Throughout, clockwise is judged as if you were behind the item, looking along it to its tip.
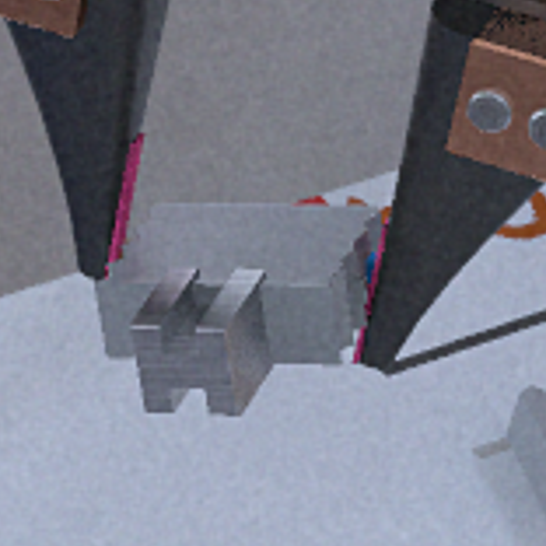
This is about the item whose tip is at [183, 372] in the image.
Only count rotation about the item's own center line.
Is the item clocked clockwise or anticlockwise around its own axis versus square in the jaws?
clockwise
